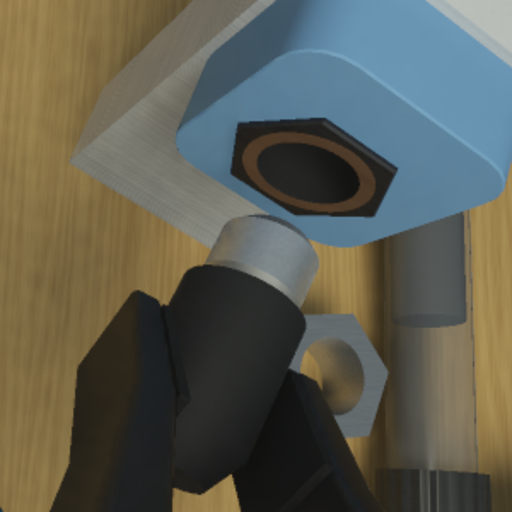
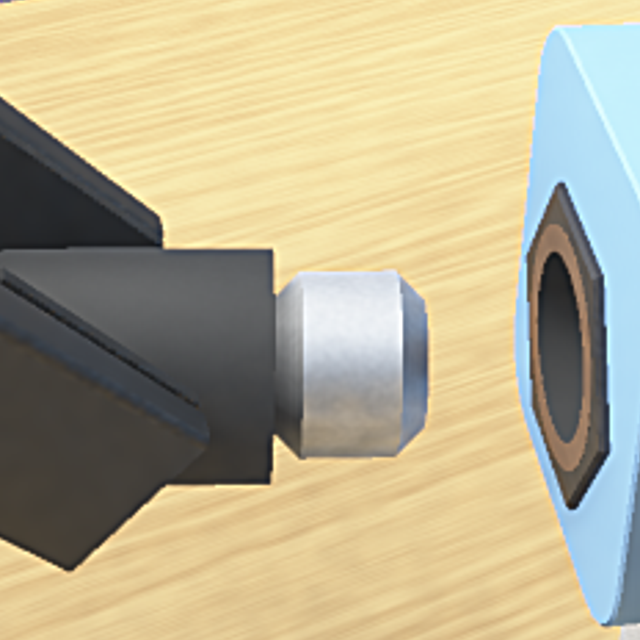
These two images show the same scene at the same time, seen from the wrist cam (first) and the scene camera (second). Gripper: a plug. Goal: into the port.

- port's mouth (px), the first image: (307, 174)
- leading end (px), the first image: (275, 236)
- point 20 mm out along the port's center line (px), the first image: (271, 273)
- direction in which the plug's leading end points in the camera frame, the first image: [0.46, -0.82, 0.34]
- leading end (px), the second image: (422, 362)
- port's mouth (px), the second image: (560, 346)
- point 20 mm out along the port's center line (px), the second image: (349, 362)
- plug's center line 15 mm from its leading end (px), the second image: (260, 365)
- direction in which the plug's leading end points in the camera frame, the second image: [0.98, 0.01, 0.18]
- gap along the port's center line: 12.9 mm
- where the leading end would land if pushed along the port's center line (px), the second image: (556, 353)
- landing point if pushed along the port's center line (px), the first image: (298, 174)
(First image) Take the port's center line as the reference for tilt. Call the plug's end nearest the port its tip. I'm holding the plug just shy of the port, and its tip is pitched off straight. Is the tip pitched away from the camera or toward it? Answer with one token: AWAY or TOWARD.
AWAY
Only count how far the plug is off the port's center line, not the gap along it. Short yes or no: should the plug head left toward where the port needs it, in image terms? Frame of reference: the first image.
No
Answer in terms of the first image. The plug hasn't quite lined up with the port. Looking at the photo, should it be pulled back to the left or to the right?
It should be pulled back to the right.
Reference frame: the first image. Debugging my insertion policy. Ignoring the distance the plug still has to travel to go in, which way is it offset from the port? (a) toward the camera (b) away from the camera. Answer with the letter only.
b
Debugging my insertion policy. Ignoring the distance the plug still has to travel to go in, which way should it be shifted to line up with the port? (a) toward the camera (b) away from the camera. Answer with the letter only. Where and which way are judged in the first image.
a
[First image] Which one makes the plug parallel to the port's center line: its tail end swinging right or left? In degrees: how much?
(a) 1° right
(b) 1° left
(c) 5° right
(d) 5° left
c
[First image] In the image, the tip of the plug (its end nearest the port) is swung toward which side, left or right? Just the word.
right
